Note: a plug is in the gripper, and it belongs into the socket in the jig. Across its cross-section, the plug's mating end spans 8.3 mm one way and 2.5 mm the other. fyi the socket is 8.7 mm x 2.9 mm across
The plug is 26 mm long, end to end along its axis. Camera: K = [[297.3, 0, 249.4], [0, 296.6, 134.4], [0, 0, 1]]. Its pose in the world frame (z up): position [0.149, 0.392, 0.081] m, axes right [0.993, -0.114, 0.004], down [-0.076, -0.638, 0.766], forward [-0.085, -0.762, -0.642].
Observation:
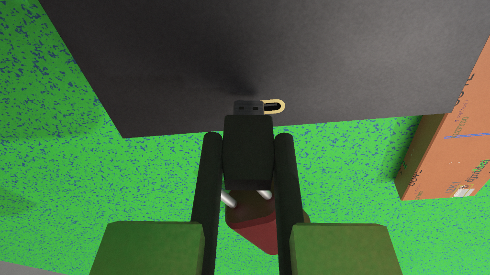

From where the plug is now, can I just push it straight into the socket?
Not yet. Swing the plug's rear end 2° toward the camera, pivoting on its tip. Turn it 7° counterclockwise, as seen from its rear end. Shift the plug 0.005 m right and 0.004 m away from the camera. Then guide it straight in.

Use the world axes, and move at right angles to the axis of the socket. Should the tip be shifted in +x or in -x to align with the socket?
+x

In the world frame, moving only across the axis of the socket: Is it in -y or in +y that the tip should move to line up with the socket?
-y

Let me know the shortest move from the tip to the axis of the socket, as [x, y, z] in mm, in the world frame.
[4.4, -4.2, 0.3]

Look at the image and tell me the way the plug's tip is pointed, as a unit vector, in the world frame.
[0.00, -0.04, -1.00]

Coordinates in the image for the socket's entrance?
(265, 107)

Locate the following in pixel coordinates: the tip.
(248, 103)

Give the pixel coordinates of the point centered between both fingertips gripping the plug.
(248, 146)

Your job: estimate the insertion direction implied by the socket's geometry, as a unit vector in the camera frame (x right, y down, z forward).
[0.01, -0.72, 0.70]

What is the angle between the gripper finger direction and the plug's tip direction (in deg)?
2°

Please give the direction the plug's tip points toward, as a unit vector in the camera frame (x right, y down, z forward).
[0.00, -0.74, 0.67]

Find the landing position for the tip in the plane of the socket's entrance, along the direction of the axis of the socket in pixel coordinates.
(248, 96)
